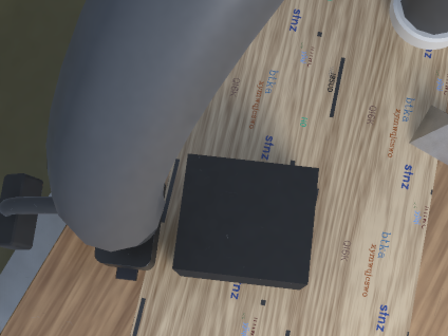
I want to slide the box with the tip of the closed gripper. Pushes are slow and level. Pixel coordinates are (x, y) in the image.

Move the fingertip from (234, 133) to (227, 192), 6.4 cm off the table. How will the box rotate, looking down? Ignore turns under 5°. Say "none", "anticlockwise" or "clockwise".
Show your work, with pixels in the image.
In the image, it goes mostly down.
The center of mass is at (246, 224).
The push's line passes left of the center of mass.
Pushing down, left of the center of mass, turns it counterclockwise.
Answer: anticlockwise
